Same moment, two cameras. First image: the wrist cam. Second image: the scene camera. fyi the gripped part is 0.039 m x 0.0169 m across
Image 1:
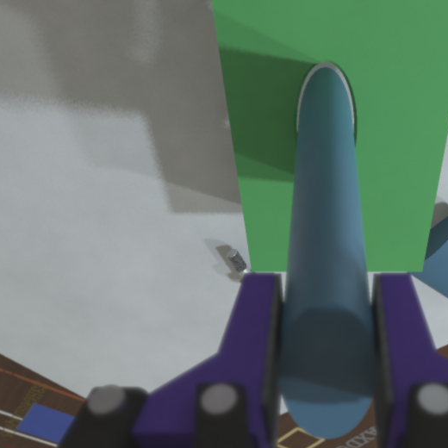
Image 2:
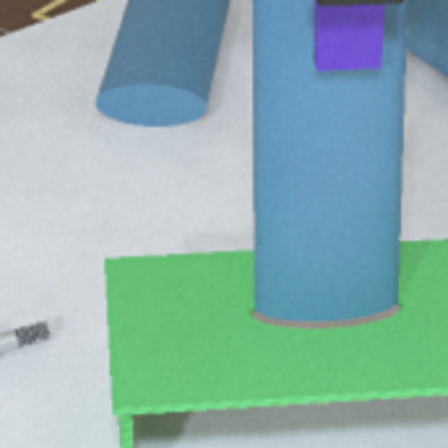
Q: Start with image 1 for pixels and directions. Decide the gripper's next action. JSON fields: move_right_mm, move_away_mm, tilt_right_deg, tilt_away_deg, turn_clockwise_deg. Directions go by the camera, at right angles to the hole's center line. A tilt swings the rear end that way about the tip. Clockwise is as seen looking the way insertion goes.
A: {"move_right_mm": 0.0, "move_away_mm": 0.0, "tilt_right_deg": 0, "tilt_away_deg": 0, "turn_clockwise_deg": 0}
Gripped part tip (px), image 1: [325, 132]
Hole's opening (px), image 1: [325, 131]
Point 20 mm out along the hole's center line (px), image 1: [325, 162]
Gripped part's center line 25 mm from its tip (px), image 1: [325, 173]
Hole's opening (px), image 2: [326, 306]
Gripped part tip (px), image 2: [326, 303]
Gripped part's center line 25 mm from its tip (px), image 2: [327, 224]
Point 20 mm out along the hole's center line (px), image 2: [327, 244]
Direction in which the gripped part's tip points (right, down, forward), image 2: [0.00, 0.89, 0.46]
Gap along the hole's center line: 1.2 mm
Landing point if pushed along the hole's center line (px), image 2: [326, 306]
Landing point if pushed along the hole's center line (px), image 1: [325, 131]
